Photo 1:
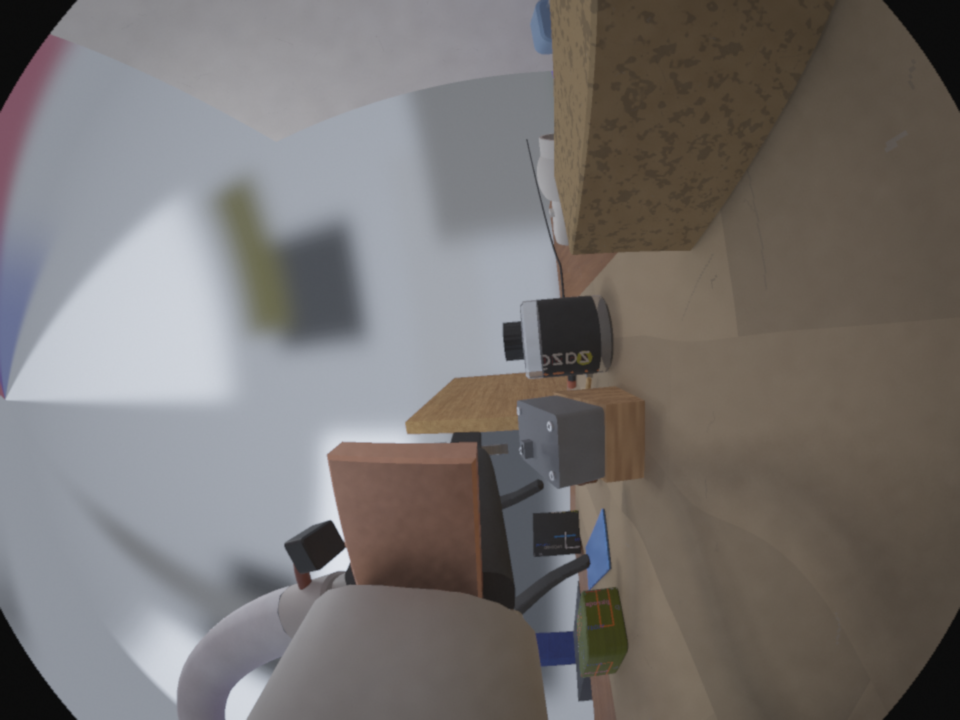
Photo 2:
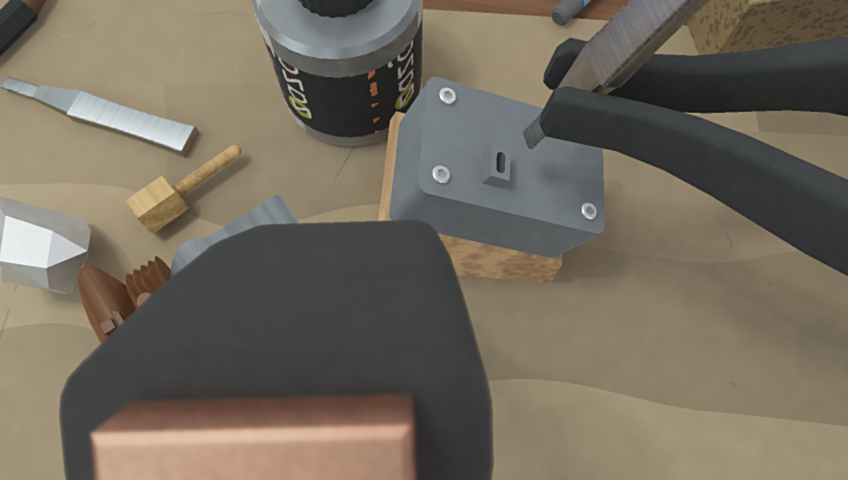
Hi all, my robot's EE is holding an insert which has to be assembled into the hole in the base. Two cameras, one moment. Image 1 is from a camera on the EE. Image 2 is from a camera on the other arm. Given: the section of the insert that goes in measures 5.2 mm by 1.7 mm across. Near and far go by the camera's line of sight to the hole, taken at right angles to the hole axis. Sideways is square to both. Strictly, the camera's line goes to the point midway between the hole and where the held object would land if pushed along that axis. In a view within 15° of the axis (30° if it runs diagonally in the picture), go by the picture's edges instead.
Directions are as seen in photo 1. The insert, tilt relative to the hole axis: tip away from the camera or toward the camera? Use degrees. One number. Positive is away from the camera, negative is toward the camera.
2
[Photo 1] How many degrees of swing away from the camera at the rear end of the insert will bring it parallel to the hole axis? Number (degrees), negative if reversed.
2
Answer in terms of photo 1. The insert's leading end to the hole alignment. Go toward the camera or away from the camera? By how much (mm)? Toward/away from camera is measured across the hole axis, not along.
3 mm away
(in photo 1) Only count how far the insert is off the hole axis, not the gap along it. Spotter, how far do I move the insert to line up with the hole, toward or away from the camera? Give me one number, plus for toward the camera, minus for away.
-3 mm
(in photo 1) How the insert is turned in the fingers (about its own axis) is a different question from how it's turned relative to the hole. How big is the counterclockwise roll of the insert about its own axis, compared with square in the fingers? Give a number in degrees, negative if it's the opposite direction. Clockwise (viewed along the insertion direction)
24
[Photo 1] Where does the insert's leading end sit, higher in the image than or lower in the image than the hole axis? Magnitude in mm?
2 mm higher
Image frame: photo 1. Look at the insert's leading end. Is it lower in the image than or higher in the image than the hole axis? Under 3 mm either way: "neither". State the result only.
neither
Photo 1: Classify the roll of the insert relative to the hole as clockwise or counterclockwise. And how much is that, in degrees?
19° counterclockwise
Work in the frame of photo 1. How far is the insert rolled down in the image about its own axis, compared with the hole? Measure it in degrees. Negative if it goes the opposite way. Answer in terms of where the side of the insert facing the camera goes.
-19
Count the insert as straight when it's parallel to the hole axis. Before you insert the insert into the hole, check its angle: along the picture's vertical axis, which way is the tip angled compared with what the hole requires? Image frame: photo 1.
Down
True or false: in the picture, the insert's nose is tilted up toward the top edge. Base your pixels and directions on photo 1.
False
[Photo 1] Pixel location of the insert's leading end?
[507, 448]
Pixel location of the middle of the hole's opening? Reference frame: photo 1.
[522, 449]
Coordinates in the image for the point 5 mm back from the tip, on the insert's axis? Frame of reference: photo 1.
[497, 449]
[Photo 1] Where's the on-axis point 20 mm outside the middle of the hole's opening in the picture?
[484, 455]
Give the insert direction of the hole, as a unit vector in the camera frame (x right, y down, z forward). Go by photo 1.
[0.98, -0.09, 0.20]
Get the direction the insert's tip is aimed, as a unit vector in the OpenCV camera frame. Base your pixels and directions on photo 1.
[0.98, -0.02, 0.22]
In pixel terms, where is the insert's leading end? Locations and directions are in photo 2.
[527, 140]
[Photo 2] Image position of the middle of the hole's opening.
[500, 162]
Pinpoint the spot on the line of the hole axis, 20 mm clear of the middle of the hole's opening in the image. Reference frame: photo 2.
[542, 125]
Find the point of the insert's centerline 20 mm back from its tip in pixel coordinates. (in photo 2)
[575, 93]
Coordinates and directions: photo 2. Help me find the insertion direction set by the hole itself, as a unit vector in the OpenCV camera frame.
[-0.35, 0.32, 0.88]
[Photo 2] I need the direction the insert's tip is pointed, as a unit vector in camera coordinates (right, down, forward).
[-0.36, 0.38, 0.85]
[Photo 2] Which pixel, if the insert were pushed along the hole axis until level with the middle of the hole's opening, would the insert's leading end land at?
[511, 155]
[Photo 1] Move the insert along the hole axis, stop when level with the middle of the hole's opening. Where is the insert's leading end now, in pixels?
[524, 445]
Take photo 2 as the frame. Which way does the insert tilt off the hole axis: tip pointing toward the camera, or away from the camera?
toward
